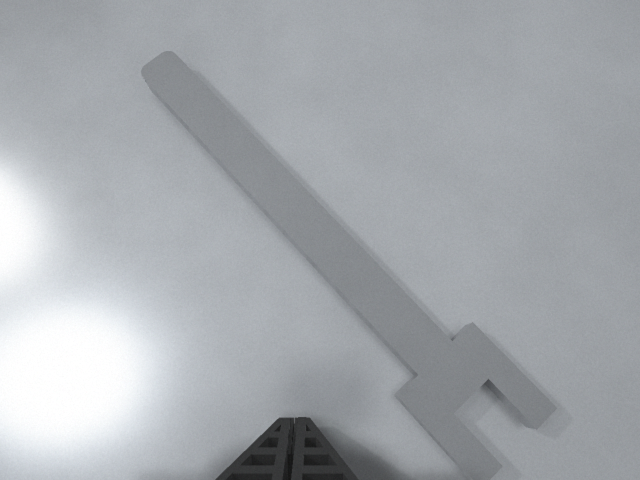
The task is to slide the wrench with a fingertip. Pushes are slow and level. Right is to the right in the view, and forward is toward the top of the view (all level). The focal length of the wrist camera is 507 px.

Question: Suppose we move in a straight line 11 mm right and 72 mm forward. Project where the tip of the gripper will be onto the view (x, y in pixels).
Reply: (329, 216)

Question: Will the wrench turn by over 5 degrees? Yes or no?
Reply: No

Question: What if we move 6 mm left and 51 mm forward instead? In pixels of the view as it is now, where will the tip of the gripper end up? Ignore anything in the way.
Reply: (280, 275)

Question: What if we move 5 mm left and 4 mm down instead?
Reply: (279, 434)
